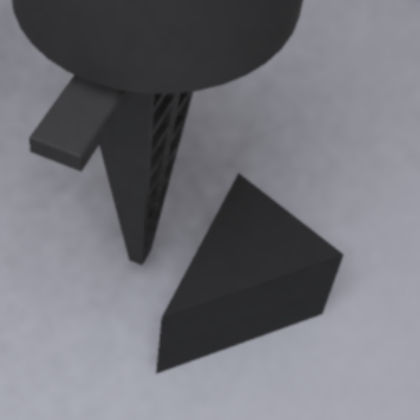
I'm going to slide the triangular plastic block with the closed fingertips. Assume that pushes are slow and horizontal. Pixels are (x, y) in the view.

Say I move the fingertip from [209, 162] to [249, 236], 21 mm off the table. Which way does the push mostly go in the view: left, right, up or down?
down

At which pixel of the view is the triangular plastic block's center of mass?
[242, 277]

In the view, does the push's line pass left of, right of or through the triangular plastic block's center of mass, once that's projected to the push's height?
Right of it

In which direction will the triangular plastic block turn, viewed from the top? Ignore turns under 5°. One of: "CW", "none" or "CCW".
CW
